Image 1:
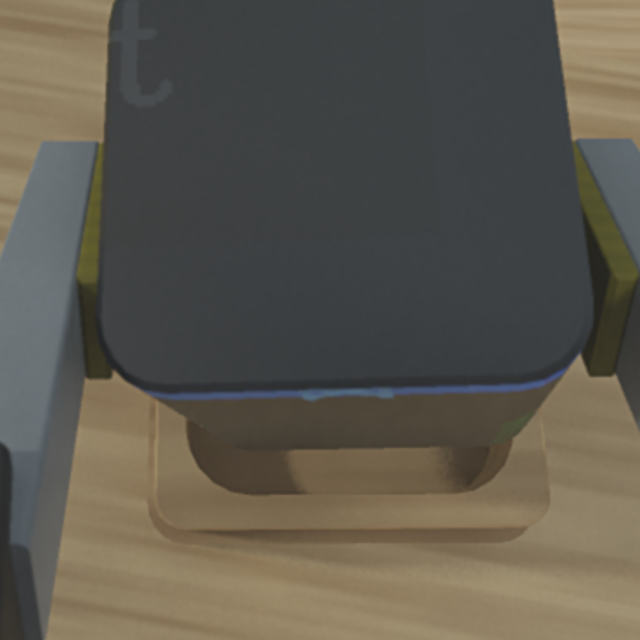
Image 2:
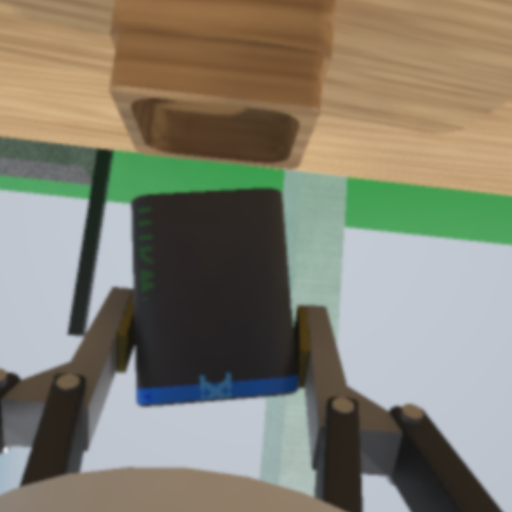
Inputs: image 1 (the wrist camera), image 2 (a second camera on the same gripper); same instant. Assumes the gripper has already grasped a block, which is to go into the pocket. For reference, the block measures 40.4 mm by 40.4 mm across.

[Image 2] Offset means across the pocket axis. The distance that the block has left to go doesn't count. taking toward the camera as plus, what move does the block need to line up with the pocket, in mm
+1.4 mm

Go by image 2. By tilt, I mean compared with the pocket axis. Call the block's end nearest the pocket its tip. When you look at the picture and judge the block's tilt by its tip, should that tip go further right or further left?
The tip should go further right.

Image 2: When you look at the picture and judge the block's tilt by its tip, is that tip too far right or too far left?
The tip is too far left.
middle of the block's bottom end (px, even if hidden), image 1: [361, 284]
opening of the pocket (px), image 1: [345, 326]
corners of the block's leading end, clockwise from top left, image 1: [211, 150], [501, 133], [533, 439], [210, 446]
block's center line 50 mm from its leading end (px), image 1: [330, 153]
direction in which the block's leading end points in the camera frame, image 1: [0.16, 0.39, 0.91]
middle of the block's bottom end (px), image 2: [208, 206]
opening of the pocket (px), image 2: [216, 134]
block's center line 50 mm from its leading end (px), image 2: [218, 387]
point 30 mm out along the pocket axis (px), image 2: [205, 234]
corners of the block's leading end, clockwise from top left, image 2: [130, 195], [281, 186], [271, 216], [148, 223]
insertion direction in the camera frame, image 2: [0.09, -0.97, 0.24]
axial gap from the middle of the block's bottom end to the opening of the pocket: 21.5 mm
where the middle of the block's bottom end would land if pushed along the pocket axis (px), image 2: [216, 136]
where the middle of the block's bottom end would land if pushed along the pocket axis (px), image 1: [344, 316]

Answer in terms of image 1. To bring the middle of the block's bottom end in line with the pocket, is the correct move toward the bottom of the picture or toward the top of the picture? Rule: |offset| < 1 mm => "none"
down
